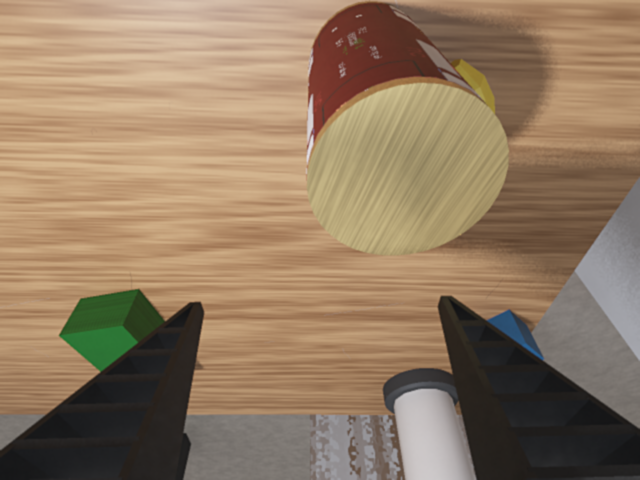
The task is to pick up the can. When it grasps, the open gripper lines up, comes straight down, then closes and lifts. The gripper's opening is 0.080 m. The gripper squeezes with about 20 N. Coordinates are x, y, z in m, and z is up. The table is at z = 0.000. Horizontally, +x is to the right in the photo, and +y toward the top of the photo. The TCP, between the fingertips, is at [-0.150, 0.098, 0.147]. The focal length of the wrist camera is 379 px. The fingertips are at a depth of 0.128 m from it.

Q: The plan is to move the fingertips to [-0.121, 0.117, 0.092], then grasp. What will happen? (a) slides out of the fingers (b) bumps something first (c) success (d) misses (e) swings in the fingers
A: c

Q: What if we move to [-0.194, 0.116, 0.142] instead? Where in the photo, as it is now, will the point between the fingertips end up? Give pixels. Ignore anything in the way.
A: [182, 258]

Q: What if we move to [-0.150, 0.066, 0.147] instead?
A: [320, 356]

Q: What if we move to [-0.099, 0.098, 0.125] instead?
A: [453, 258]

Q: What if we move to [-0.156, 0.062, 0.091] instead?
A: [308, 263]
